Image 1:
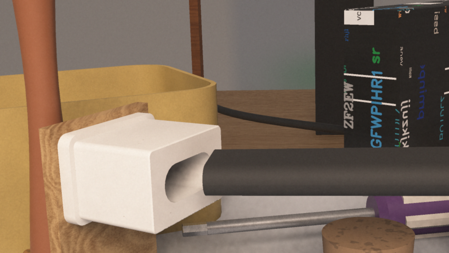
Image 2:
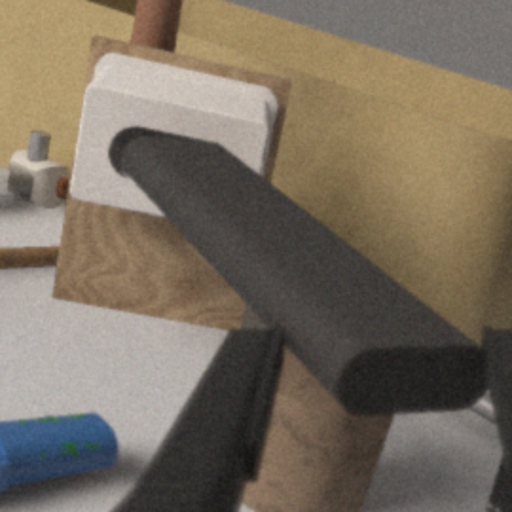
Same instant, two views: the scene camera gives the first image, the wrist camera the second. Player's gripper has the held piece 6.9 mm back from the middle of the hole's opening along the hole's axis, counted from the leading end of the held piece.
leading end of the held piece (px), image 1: x=210, y=171
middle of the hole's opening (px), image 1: x=189, y=176
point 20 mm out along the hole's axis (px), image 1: x=244, y=184
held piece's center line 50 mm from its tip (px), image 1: x=375, y=170
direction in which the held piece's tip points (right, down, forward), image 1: [-0.98, 0.02, 0.19]
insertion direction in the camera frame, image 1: [-0.85, -0.08, 0.52]
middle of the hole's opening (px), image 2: x=169, y=161
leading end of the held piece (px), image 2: x=176, y=161
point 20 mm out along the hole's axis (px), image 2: x=161, y=183
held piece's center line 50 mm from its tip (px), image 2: x=258, y=236
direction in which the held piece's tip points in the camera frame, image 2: [-0.44, -0.37, 0.82]
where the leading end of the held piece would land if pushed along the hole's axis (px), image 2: x=178, y=153
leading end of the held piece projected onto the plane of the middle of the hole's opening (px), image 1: x=192, y=169
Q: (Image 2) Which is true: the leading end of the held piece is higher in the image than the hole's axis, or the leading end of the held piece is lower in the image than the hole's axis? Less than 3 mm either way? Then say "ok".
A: ok
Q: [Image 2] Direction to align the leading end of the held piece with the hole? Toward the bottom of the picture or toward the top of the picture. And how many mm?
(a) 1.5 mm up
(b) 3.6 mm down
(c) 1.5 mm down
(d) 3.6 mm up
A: c
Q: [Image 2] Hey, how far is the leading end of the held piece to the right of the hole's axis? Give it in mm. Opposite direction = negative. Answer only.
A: 2.1
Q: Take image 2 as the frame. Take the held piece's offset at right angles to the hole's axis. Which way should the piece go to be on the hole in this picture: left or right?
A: left
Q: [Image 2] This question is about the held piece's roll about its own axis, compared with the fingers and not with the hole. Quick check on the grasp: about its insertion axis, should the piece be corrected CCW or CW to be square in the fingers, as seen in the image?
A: CCW
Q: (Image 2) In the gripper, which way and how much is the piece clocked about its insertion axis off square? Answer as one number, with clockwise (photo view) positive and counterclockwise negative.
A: 11°
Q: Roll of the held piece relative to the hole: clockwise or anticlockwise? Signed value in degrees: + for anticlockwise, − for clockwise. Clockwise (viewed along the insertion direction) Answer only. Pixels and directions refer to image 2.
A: 4
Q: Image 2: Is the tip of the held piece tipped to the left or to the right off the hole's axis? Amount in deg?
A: left, 20°
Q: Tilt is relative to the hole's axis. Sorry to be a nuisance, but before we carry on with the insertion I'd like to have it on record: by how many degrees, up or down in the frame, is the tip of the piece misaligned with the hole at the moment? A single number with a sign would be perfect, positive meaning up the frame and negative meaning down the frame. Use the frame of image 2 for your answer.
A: +4°
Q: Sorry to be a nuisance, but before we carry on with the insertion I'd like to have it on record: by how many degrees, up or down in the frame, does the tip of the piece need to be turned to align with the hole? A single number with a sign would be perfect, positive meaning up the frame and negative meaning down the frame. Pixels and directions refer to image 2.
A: -4°
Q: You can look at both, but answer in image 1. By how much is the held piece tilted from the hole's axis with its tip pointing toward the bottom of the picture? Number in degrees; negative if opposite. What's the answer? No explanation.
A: 8
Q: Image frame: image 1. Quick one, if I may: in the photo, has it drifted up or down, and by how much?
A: Up, 2.4 mm
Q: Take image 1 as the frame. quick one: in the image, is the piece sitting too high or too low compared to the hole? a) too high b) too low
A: a
